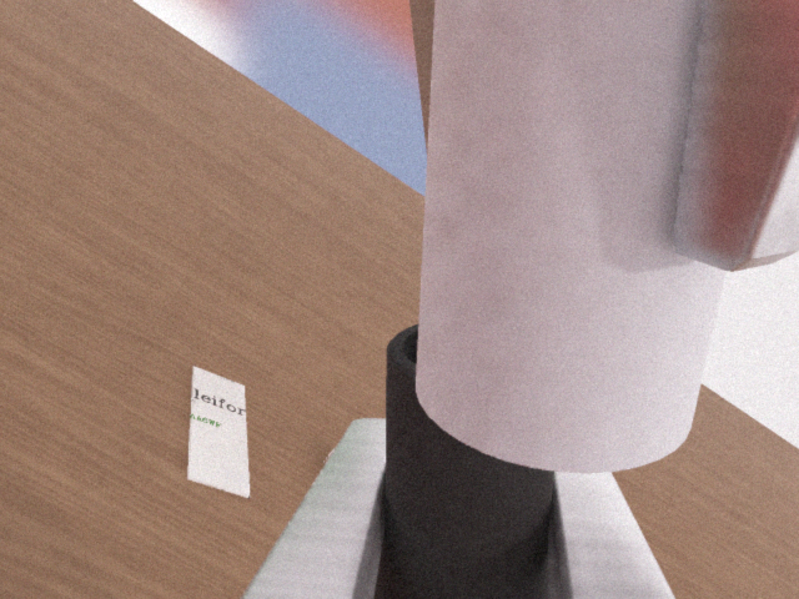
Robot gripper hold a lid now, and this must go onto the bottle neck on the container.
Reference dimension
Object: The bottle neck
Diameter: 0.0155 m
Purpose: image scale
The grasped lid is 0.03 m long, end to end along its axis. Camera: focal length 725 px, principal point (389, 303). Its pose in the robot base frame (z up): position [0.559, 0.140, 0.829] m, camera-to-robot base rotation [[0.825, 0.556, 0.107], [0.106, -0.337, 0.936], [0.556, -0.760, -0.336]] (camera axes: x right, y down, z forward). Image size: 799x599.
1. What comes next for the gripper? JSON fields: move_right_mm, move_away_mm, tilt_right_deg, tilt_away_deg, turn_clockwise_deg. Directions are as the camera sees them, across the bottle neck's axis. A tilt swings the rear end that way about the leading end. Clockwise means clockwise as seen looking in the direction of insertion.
{"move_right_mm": -6.1, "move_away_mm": 9.4, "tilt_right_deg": -2, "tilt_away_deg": 3, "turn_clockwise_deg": 0}
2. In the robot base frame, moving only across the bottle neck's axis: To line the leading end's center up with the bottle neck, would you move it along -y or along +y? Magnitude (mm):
+y, 9.8 mm
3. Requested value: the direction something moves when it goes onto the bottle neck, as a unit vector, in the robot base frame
[0.55, 0.00, -0.83]
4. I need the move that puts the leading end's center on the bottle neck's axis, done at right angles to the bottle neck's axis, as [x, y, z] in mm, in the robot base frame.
[-4.4, 9.8, -3.0]
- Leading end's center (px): (548, 394)
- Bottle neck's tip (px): (474, 348)
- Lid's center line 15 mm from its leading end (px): (575, 196)
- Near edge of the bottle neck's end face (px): (467, 386)
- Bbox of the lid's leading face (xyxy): [415, 337, 689, 476]
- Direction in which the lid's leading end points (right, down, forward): [-0.03, 0.92, 0.39]
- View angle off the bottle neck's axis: 67°
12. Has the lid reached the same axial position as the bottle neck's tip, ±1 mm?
Yes
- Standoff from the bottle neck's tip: 0.7 mm
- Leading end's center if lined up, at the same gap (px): (475, 340)
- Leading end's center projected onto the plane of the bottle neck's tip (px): (547, 403)
